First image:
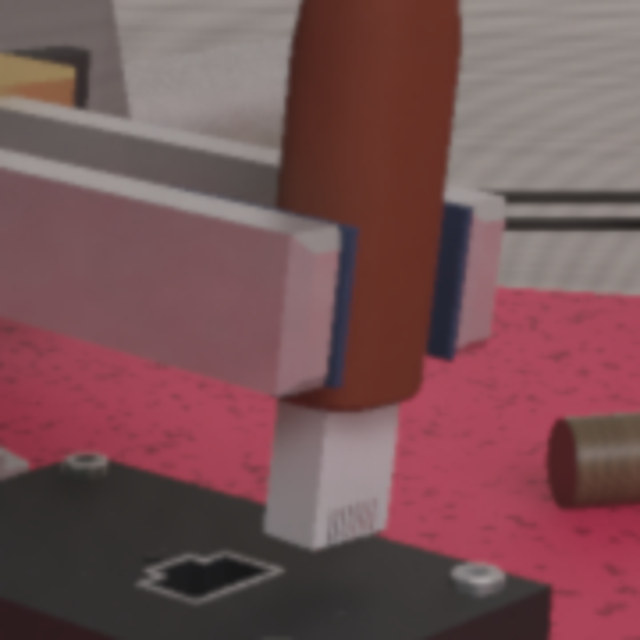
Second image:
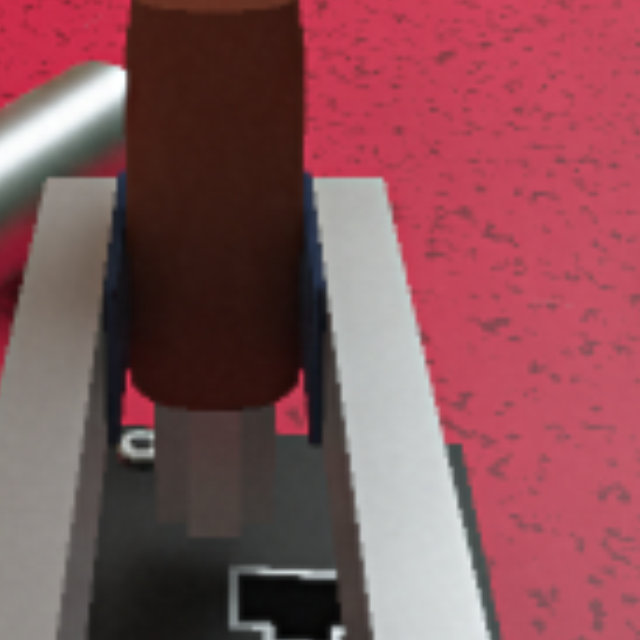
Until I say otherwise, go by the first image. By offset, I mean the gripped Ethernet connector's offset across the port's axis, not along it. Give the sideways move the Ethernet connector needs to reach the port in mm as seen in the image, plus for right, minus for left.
-12 mm
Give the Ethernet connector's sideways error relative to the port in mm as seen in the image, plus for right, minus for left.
+12 mm
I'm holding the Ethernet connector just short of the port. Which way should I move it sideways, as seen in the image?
Left.
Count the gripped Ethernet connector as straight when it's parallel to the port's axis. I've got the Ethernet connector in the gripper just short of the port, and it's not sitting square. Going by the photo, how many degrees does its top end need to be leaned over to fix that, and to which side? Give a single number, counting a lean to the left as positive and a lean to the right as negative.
4.0°
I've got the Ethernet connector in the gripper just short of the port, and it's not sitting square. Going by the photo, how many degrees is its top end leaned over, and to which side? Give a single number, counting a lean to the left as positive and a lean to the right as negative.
-4.0°
